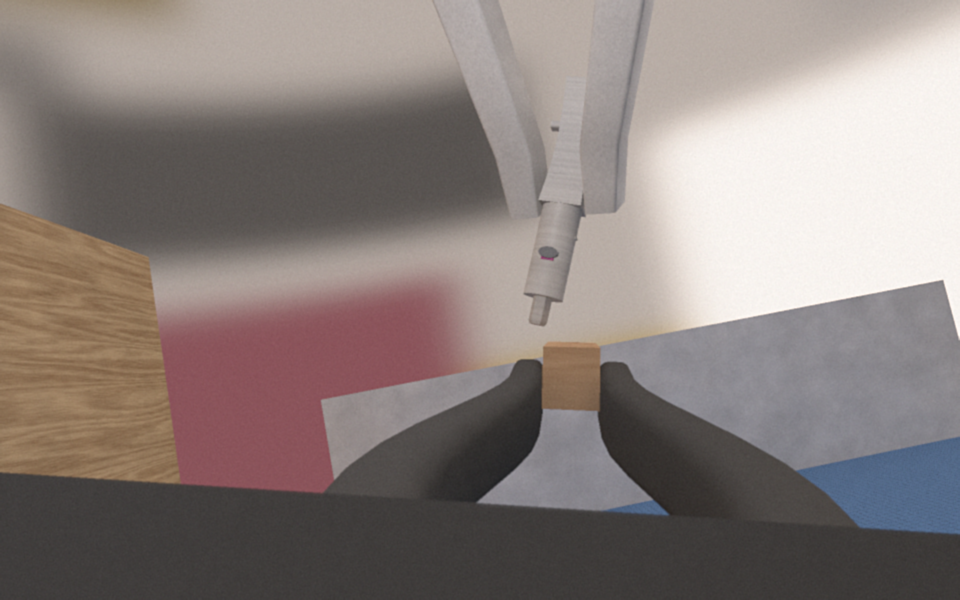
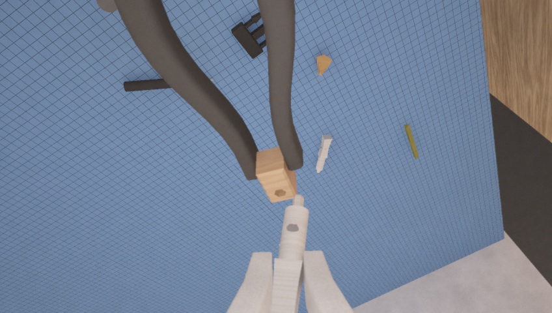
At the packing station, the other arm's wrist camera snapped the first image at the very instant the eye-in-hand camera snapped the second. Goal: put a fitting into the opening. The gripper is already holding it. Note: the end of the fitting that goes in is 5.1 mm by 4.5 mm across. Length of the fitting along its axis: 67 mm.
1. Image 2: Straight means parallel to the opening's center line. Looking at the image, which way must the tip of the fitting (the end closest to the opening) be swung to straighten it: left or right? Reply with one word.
left

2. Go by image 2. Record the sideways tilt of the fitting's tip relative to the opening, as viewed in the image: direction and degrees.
Right, 9°
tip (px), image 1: (537, 324)
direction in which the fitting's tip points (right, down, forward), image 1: [-0.22, 0.97, -0.09]
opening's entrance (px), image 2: (280, 193)
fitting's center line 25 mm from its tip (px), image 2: (292, 247)
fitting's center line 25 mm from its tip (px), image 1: (556, 234)
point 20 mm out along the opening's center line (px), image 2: (280, 228)
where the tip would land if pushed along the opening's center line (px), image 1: (536, 341)
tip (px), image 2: (298, 196)
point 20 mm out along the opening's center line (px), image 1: (572, 266)
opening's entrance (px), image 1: (570, 342)

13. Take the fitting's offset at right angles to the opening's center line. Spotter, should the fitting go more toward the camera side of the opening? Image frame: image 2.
No

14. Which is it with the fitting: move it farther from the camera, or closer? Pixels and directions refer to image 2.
Move it farther from the camera, 2 mm.

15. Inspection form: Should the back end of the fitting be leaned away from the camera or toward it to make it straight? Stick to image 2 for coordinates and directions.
The back end should be leaned 7° toward the camera.

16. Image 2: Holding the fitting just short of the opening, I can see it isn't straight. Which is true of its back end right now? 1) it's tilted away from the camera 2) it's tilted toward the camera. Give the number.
1
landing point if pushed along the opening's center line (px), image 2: (298, 189)

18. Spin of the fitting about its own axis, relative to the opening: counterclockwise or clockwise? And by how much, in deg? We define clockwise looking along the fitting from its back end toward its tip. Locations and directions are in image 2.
Can't tell exactly from this view: probably between 23° clockwise and 11° counterclockwise. A closer look or another angle would help.

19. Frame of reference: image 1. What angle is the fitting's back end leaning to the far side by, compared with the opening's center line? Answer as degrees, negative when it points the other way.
4

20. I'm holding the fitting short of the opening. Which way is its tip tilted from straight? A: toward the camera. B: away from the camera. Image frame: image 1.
A
